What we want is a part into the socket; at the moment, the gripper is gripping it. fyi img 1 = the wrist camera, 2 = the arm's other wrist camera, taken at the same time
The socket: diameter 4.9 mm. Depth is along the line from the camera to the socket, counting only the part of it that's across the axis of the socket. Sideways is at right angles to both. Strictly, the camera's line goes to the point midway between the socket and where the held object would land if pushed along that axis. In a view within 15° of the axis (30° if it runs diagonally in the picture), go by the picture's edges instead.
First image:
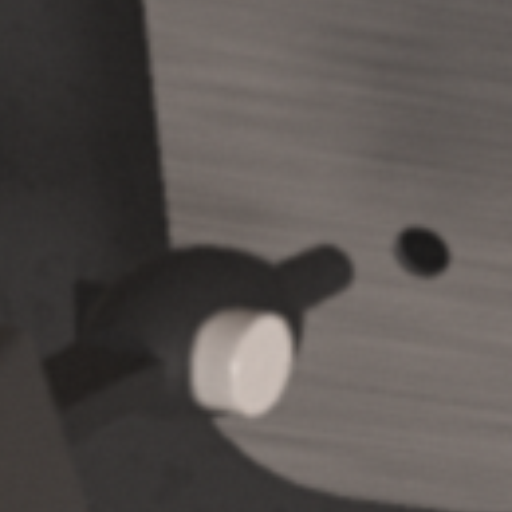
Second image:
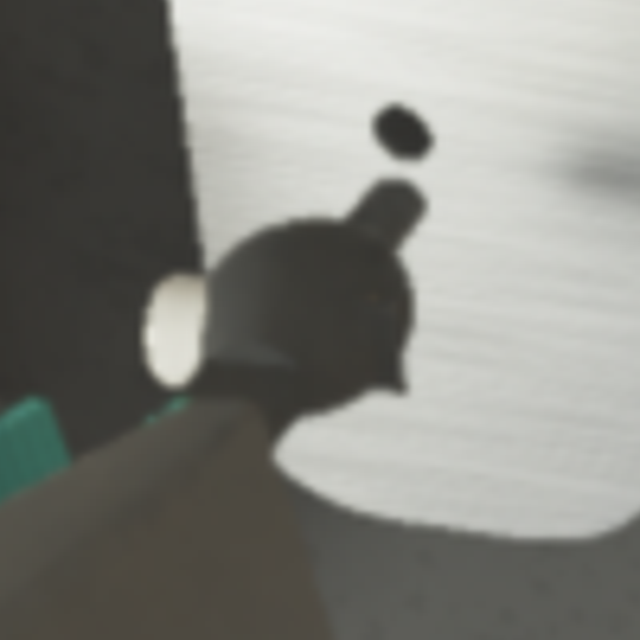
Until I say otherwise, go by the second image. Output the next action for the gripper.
Tilt the part's tail end 11 degrees up in the image, pivoting on its tip. Move the part 4 mm up in the image and 2 mm away from the camera. Then slide it straight in.
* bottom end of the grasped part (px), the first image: (330, 268)
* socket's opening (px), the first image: (421, 252)
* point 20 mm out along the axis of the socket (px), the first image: (323, 359)
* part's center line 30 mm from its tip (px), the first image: (83, 387)
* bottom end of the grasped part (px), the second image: (399, 199)
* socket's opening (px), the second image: (402, 133)
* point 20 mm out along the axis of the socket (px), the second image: (258, 213)
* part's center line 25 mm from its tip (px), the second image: (264, 372)
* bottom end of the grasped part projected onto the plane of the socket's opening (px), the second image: (454, 165)
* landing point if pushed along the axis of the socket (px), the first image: (373, 225)
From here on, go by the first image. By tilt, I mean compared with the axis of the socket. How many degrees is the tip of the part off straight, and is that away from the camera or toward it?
2°, away from the camera
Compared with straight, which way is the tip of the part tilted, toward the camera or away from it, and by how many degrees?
Away from the camera, 2°
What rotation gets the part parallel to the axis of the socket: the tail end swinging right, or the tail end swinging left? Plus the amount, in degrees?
right, 11 degrees
